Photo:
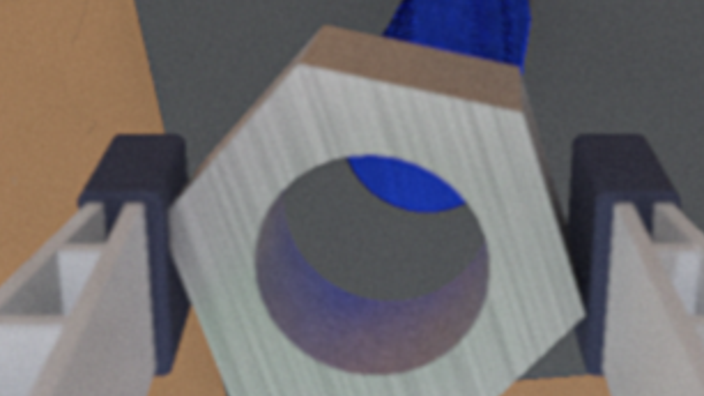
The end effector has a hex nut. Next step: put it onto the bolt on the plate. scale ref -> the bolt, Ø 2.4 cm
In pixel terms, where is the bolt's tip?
(423, 136)
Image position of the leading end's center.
(387, 204)
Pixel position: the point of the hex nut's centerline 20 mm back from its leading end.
(371, 267)
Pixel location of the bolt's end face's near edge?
(449, 63)
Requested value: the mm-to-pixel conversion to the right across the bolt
7.4
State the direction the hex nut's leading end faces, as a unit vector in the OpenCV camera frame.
[0.08, -0.34, 0.94]
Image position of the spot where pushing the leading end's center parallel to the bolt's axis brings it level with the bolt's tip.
(415, 129)
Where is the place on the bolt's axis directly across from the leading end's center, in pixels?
(395, 212)
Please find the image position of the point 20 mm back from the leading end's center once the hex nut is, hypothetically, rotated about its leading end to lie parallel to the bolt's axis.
(360, 276)
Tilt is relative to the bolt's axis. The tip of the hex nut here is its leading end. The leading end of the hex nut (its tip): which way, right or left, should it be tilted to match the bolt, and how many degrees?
Right, 2.3°
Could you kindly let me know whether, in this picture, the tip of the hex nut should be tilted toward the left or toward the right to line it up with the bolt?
The tip should be tilted toward the right.
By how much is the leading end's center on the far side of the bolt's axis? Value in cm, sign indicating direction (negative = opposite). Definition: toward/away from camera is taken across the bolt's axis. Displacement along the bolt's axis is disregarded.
-0.05
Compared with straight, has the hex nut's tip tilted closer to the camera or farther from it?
Farther from the camera.
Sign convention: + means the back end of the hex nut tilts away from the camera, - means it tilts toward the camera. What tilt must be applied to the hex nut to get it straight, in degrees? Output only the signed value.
+4.1
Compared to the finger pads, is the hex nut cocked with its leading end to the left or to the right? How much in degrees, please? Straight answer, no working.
Right, 4.8 deg
